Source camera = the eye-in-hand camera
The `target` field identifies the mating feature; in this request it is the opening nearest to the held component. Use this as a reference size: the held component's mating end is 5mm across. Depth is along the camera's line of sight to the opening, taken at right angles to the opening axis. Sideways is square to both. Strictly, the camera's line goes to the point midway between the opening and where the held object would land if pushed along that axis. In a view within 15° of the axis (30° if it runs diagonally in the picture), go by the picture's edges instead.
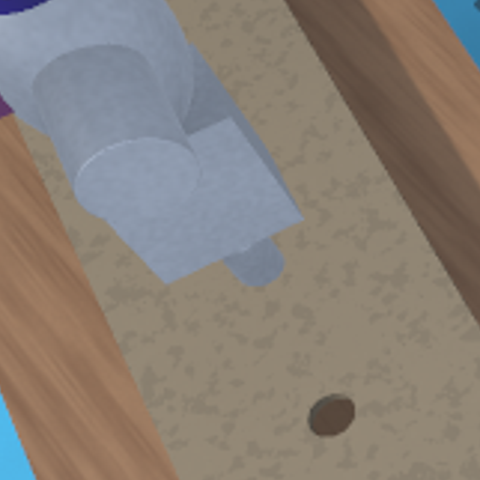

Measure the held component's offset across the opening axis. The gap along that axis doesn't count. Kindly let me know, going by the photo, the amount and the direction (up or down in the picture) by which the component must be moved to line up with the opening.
Down, 6.2 mm
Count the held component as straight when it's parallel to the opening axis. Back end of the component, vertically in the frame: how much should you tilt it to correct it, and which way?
4°, down
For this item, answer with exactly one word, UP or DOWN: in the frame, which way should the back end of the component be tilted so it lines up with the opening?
DOWN
